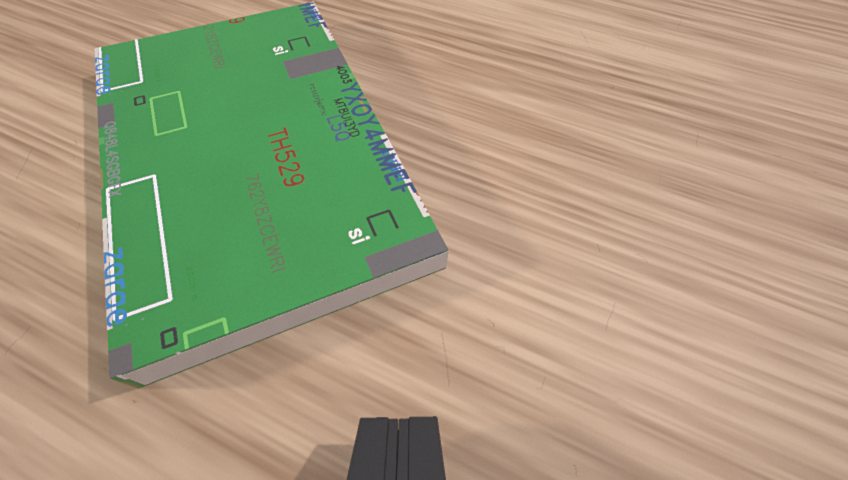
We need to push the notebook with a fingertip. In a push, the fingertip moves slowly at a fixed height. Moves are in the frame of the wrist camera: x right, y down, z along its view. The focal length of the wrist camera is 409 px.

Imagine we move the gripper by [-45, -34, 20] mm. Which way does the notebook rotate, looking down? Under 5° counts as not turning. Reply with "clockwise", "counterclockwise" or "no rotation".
clockwise
